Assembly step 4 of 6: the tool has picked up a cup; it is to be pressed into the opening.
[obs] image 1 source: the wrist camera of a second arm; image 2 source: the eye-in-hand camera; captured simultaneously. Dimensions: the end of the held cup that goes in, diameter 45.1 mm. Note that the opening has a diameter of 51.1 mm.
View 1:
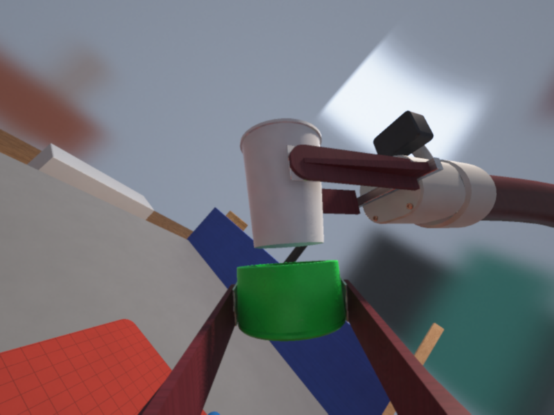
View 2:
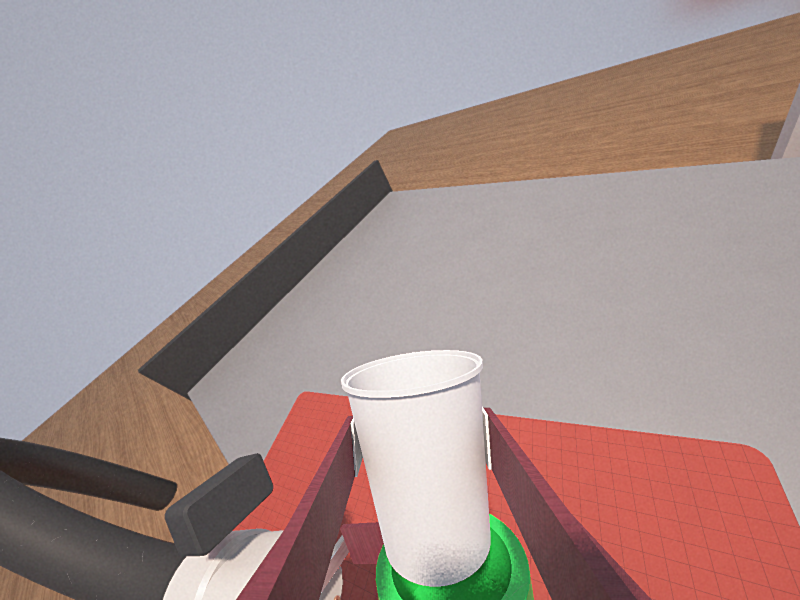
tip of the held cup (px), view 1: (288, 245)
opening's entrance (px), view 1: (287, 263)
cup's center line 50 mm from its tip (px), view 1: (283, 174)
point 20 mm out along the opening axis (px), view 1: (284, 233)
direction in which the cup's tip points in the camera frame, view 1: [0.07, 0.97, -0.24]
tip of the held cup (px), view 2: (436, 534)
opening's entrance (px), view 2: (449, 557)
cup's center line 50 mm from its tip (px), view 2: (419, 421)
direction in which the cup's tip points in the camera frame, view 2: [0.15, 0.99, 0.02]
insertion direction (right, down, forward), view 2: [0.15, 0.99, 0.02]
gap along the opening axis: 11.3 mm
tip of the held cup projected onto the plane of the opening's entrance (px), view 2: (440, 560)
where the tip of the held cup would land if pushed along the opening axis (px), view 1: (290, 263)

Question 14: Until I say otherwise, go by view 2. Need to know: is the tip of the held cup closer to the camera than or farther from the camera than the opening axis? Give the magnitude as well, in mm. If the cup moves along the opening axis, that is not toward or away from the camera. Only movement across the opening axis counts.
closer, 0.5 mm
